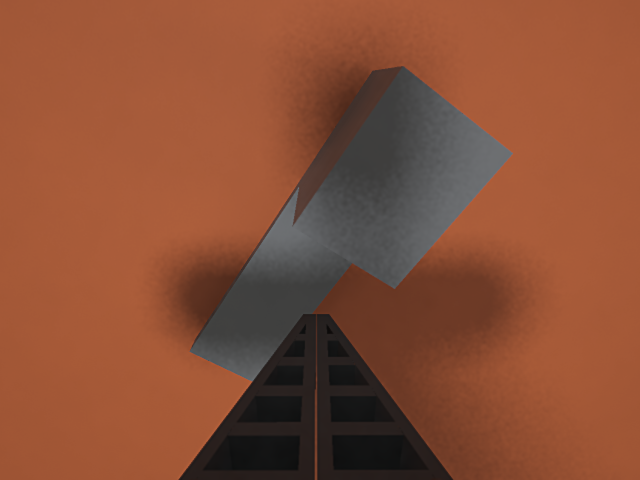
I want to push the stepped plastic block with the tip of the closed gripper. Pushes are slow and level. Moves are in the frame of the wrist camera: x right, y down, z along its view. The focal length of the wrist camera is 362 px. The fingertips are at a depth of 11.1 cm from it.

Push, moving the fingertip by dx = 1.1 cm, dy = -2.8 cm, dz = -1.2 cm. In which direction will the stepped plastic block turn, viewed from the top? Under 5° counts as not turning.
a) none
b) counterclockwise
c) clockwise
a

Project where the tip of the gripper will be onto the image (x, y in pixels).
[357, 227]

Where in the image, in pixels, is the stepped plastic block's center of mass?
[346, 211]

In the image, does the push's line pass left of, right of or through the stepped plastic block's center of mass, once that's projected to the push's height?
Through it

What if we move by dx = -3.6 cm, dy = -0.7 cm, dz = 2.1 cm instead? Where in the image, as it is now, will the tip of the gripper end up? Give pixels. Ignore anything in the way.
[218, 289]
